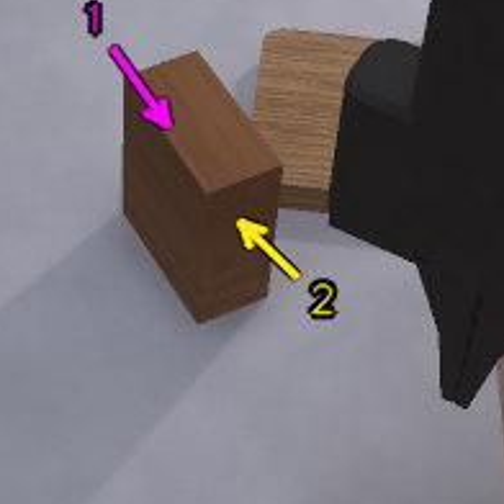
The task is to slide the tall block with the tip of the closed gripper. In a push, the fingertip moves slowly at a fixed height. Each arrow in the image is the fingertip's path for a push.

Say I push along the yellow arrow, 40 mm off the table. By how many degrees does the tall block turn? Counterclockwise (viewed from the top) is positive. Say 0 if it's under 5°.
0
